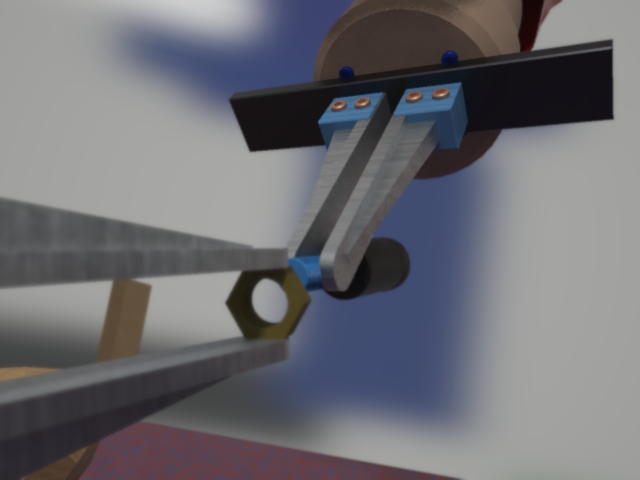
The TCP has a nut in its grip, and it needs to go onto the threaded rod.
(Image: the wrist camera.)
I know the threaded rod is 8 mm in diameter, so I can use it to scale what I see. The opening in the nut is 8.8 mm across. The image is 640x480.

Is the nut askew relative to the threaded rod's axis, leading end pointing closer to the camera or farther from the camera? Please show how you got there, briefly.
Leading end at (274, 299)
10 mm back along its center line: (258, 305)
If it were straight, that would be at (245, 305)
The difference has a component of 11.9 px closer to the camera
At about 4.83 px/mm, that's 11.9 / 4.83 = 2.5 mm
Its rear end leans asin(2.5 / 10) = 14° that way, so its leading end points farther from the camera
So: Farther
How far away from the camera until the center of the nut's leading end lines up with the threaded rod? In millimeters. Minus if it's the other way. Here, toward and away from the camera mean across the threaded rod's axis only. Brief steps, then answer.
Leading end at (274, 299), threaded rod at (291, 276)
Gap along the axis ≈ 12.6 mm
Pushed straight on, it lands at (305, 293)
Its miss has a component of 10.6 px closer to the camera
Scale that way ≈ 4.18 px/mm
Offset = 10.6 / 4.18 = 2.5 mm
So: 2.5
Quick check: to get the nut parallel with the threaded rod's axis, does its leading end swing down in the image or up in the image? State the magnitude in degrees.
Down, 2°
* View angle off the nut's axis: 17°
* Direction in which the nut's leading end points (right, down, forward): [0.20, -0.01, 0.98]
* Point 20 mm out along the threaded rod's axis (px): (238, 283)
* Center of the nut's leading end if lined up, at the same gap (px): (259, 280)
